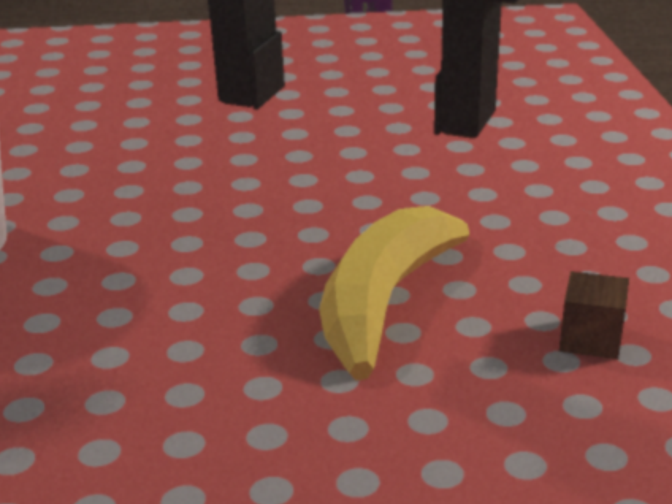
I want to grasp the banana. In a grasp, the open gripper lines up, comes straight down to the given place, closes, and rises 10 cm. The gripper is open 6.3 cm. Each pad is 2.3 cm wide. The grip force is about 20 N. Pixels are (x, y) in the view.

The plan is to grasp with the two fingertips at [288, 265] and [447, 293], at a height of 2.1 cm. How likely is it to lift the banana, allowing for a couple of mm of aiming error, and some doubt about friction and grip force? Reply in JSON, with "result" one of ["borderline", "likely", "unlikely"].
{"result": "unlikely"}
